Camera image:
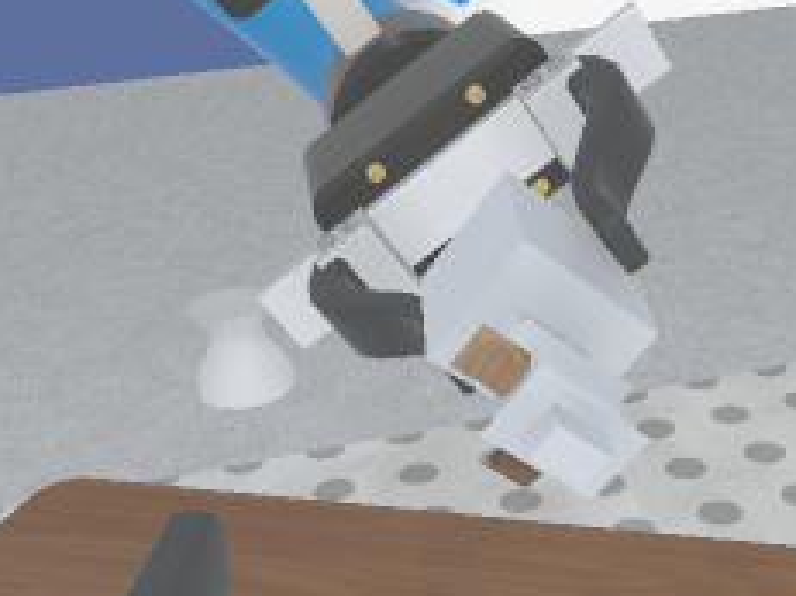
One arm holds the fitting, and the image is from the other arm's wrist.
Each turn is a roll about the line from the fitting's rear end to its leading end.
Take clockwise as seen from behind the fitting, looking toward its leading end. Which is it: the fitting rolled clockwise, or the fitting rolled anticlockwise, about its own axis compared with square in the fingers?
clockwise
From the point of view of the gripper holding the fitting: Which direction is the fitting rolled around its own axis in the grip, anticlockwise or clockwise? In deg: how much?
18° clockwise
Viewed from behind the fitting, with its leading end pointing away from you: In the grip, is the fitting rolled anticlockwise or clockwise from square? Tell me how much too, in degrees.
18° clockwise
